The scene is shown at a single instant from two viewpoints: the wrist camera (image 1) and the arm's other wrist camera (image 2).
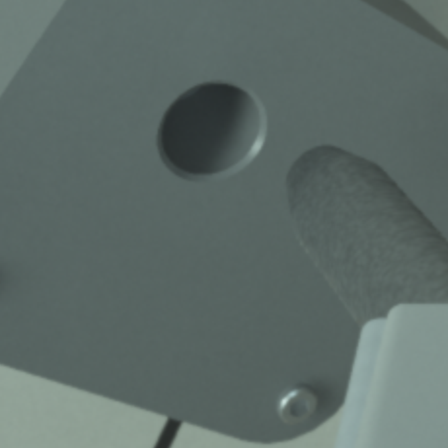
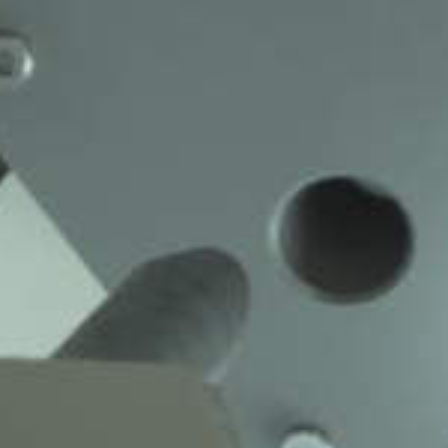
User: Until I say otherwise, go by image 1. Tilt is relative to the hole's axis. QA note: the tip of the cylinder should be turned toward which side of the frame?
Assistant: Right
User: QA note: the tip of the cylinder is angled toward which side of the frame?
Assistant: Left
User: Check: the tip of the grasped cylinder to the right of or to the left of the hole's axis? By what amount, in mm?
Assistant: 5.9 mm right
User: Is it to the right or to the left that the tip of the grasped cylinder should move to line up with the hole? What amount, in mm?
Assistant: 5.9 mm left
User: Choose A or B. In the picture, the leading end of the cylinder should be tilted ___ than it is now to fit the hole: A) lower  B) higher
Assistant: A
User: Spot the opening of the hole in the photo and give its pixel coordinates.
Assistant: (213, 131)
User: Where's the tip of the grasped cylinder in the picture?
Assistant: (318, 176)
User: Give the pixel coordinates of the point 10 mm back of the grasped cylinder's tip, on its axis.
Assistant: (367, 237)
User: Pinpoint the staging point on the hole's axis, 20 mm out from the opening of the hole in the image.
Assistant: (278, 241)
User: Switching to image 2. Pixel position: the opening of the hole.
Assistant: (340, 240)
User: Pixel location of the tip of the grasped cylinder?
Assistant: (207, 288)
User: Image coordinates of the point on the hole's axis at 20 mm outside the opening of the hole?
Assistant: (258, 378)
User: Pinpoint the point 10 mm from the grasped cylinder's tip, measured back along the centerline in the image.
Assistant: (151, 350)
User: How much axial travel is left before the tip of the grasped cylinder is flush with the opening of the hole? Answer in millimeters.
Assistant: 11.9 mm
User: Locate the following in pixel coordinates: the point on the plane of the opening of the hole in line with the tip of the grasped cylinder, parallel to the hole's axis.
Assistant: (258, 213)
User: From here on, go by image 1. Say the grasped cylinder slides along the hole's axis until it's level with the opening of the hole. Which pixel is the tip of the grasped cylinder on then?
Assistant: (277, 118)
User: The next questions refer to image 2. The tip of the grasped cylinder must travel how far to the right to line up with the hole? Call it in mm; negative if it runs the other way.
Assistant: +5.9
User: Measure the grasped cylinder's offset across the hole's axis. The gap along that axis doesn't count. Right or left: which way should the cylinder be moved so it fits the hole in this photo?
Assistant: right
